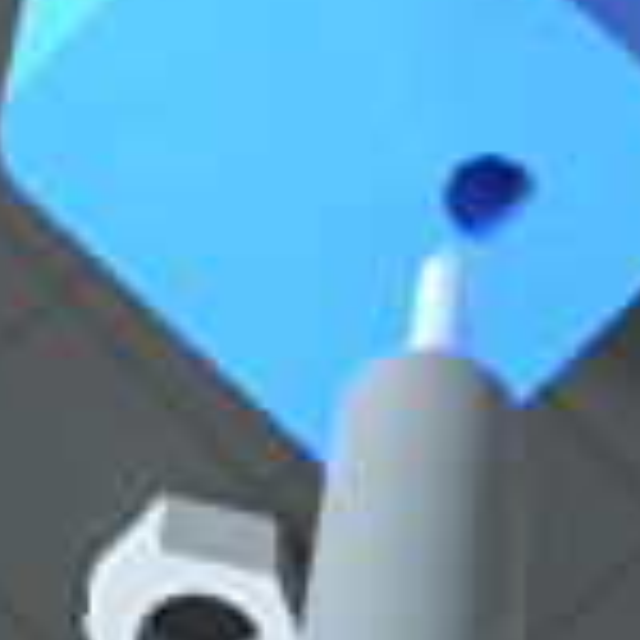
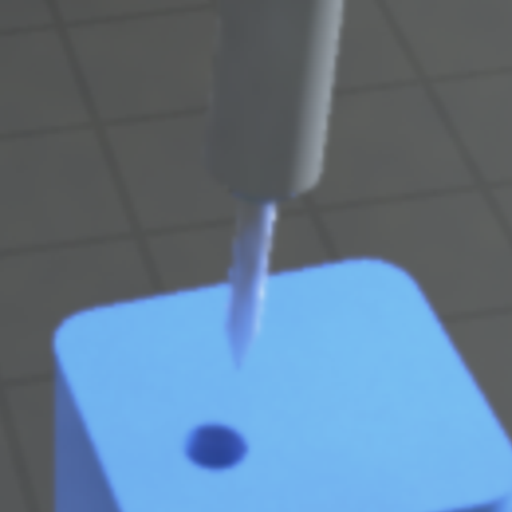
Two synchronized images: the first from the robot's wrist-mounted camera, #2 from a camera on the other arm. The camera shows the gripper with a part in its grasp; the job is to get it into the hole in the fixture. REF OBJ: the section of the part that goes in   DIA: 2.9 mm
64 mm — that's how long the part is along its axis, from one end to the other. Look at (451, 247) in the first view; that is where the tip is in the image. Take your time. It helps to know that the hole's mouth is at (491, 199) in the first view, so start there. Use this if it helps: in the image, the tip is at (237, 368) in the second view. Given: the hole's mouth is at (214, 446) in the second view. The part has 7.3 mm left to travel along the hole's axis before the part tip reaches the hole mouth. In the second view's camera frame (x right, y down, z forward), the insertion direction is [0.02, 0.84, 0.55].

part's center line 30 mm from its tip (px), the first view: (423, 525)
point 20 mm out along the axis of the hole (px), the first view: (516, 367)
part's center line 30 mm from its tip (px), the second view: (271, 78)
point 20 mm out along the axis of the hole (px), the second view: (223, 274)
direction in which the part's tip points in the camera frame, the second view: [-0.04, 0.88, 0.48]
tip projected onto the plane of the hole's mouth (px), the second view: (233, 429)
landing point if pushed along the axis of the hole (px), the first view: (444, 190)
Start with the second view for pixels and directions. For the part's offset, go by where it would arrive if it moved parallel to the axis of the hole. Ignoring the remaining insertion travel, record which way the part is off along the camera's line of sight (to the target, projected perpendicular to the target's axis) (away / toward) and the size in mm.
Away, 2.3 mm
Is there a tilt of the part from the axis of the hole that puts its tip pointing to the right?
no
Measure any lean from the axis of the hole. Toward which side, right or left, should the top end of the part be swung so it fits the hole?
left
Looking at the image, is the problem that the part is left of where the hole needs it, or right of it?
It's right of it.
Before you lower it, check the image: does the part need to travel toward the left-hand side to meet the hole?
Yes
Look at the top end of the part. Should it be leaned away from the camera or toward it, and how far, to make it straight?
Toward the camera, 5 degrees
